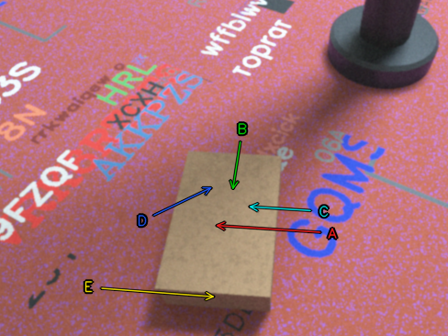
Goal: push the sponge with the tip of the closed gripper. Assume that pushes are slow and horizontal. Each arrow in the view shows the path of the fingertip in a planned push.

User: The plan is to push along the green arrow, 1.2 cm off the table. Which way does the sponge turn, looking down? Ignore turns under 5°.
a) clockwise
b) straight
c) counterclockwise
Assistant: b
